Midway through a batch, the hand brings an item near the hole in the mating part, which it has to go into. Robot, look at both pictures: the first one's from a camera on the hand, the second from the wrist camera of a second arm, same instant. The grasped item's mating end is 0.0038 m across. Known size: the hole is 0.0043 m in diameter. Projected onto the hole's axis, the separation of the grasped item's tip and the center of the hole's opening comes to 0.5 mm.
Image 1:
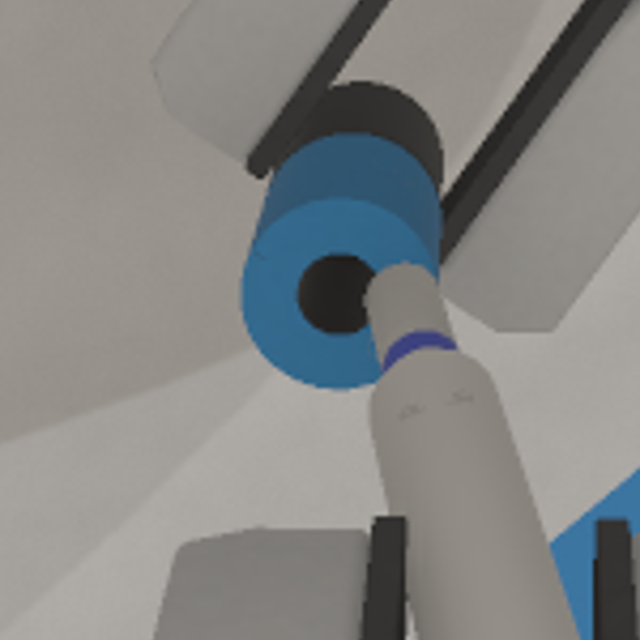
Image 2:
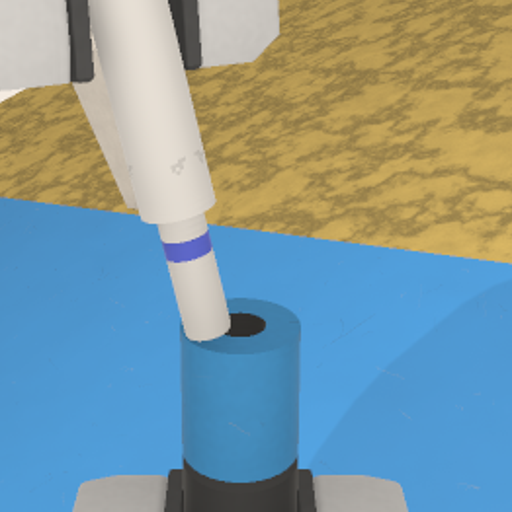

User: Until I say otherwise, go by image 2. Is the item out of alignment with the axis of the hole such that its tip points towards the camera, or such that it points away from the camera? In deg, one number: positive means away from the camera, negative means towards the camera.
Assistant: -2
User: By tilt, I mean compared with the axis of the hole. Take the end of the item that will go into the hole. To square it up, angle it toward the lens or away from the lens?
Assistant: Away from the lens
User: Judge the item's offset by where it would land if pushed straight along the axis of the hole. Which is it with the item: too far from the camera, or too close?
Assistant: Too close to the camera, 1.8 mm.
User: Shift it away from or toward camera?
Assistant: Away
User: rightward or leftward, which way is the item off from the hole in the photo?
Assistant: leftward
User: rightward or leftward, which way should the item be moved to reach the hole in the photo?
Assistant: rightward
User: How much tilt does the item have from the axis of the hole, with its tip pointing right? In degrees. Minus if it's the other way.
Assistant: 12
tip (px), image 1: (402, 295)
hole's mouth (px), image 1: (339, 294)
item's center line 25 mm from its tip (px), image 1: (486, 600)
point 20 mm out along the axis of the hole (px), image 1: (311, 465)
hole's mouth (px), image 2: (240, 324)
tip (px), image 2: (208, 330)
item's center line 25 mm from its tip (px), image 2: (134, 32)
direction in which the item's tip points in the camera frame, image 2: [0.22, 0.94, 0.25]
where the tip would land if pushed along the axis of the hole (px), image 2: (208, 335)
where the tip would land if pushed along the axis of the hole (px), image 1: (402, 292)
